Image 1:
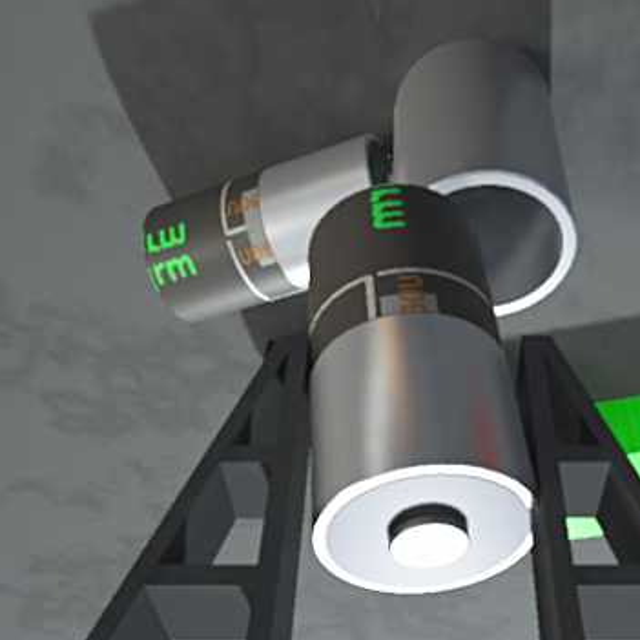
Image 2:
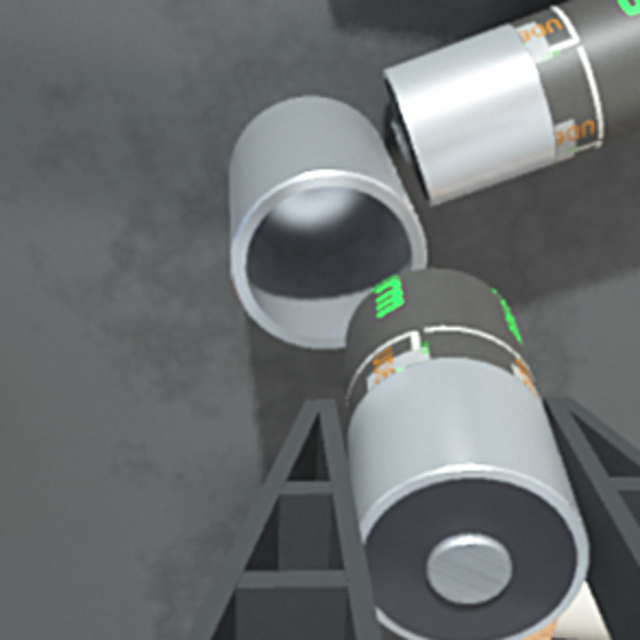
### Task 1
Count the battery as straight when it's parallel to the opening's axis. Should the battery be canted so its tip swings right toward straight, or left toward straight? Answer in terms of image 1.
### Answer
Right

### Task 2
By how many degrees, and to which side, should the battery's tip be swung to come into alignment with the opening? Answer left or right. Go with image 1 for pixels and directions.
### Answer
5.5 degrees, right

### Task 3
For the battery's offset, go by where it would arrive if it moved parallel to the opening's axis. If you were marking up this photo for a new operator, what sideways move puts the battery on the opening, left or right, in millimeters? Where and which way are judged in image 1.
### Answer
Right, 14.4 mm

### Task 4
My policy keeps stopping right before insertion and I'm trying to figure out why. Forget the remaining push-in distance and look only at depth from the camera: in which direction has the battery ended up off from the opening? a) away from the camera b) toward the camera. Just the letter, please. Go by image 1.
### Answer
b

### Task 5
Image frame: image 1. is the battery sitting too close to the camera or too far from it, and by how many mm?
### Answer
too close to the camera, 9.1 mm

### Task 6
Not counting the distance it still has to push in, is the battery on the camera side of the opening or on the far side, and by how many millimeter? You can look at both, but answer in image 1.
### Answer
On the camera side, 9.1 mm.
